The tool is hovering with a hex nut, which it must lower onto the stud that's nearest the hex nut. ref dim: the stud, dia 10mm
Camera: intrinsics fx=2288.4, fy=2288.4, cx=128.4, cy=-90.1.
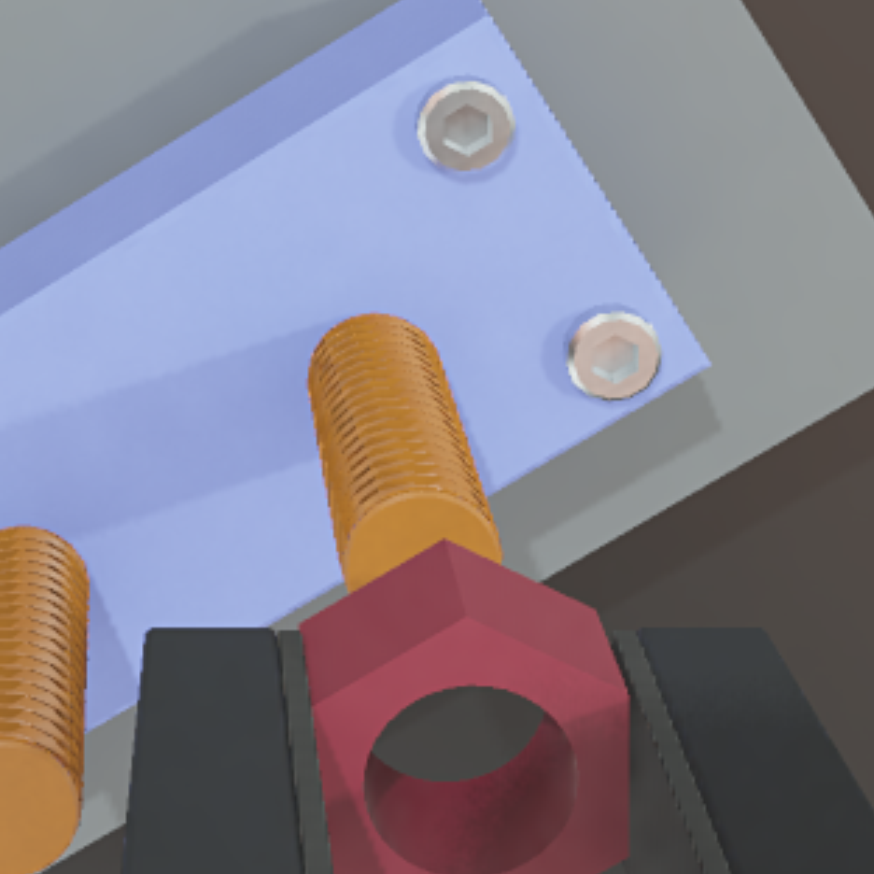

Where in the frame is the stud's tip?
[422, 566]

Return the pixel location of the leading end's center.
[447, 691]

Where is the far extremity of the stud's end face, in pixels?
[440, 636]

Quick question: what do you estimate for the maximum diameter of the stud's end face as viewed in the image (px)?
159 px

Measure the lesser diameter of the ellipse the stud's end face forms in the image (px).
144 px

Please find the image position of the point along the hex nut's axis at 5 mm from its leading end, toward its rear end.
[460, 743]

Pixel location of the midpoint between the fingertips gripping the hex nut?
[452, 715]

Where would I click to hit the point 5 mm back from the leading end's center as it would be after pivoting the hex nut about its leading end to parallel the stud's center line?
[460, 743]

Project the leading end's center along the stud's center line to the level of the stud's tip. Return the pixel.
[416, 564]

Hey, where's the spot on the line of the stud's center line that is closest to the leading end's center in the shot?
[455, 693]

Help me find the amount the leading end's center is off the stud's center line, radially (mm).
0.4 mm
